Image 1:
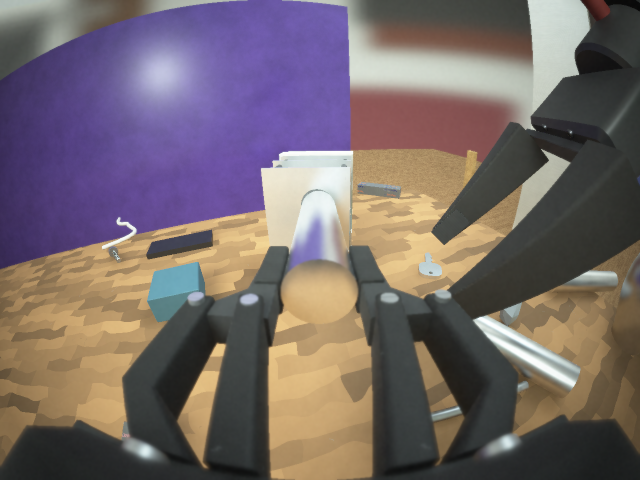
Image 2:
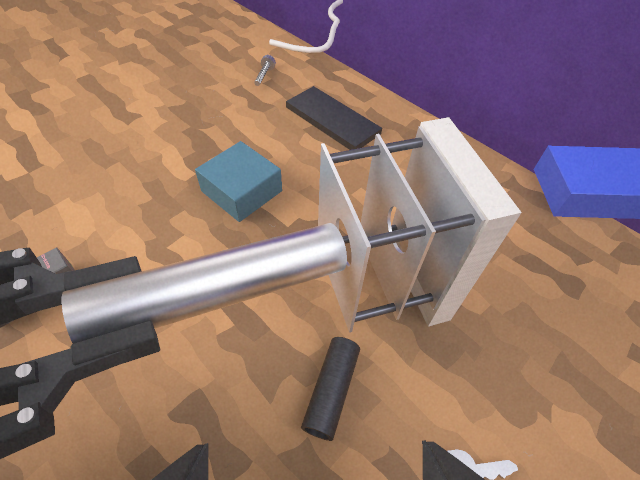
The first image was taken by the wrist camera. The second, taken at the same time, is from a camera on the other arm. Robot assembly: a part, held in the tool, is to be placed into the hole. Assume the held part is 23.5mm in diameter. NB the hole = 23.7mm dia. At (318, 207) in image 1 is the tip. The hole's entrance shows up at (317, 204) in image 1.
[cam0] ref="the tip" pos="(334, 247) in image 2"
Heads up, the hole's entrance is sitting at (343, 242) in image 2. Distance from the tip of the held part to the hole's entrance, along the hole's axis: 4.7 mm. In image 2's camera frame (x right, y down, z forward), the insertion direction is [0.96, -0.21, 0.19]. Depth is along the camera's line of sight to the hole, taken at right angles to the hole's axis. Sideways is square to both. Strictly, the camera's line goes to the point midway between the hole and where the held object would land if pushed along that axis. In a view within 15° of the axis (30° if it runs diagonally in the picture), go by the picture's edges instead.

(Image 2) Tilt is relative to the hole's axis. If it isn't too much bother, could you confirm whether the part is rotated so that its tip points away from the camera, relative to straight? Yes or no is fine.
Yes
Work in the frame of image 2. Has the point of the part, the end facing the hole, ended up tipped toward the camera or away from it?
Away from it
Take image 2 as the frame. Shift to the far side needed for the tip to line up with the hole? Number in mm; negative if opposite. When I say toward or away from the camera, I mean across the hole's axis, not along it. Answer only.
0.8
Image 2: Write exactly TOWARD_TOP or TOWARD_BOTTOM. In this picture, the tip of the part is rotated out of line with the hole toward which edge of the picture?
TOWARD_TOP
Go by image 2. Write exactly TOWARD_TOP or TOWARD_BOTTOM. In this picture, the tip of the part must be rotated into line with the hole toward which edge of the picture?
TOWARD_BOTTOM
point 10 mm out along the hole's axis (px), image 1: (315, 209)
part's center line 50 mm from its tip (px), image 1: (318, 229)
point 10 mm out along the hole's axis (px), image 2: (323, 246)
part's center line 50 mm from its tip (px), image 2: (231, 276)
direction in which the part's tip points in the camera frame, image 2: [0.90, -0.24, 0.36]
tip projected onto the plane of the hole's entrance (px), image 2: (344, 244)
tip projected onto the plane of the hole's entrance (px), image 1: (319, 205)
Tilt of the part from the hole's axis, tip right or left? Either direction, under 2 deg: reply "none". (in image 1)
left
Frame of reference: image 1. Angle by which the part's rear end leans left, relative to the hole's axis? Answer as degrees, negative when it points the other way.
-5
